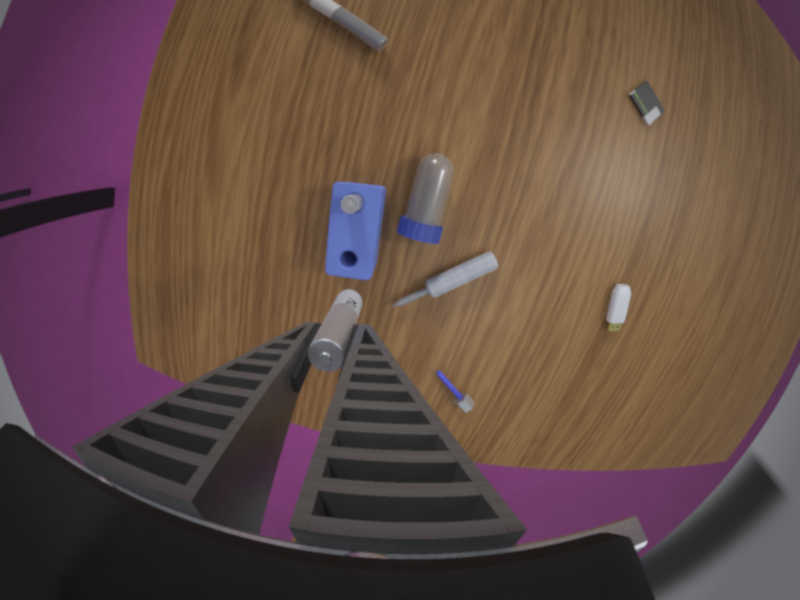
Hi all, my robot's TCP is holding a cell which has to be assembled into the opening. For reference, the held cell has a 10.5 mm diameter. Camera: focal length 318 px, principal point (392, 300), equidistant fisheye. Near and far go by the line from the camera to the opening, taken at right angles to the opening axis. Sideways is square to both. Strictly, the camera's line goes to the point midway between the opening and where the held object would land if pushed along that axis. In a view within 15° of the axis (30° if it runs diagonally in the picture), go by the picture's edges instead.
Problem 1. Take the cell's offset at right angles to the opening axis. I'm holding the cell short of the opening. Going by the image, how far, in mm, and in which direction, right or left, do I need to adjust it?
11.3 mm, left
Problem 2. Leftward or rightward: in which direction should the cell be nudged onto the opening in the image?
Leftward
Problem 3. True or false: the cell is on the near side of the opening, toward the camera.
True
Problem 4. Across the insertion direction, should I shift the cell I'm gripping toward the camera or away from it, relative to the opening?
I should shift it away from the camera.
